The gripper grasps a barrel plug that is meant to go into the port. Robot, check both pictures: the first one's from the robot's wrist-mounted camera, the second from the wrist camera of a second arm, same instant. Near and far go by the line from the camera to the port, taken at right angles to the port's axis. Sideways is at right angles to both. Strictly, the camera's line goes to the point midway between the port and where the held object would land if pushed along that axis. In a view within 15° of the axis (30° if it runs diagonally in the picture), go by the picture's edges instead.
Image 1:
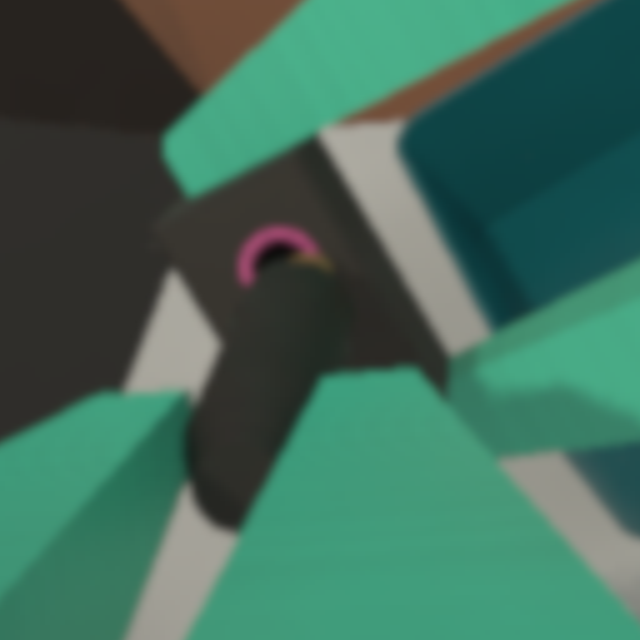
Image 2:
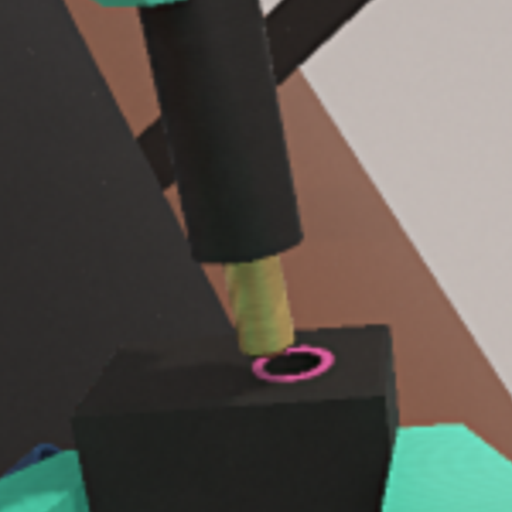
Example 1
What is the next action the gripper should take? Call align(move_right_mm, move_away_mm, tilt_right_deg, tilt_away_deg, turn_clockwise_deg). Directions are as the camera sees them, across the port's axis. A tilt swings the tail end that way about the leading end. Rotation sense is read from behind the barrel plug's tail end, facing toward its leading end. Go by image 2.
align(2.2, 2.4, 3, -1, 0)
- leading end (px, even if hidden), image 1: [309, 276]
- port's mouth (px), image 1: [280, 267]
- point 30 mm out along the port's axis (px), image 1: [230, 359]
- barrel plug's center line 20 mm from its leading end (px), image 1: [285, 349]
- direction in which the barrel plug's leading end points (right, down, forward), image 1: [0.02, -0.26, 0.97]
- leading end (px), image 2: [269, 350]
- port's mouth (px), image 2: [292, 363]
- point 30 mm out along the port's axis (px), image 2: [254, 71]
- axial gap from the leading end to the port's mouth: 3 mm
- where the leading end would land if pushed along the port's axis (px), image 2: [272, 376]
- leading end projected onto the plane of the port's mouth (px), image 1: [312, 269]
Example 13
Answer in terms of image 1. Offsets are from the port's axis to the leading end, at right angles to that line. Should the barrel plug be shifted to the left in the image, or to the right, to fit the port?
It should be shifted to the left.
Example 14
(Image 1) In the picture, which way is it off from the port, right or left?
right
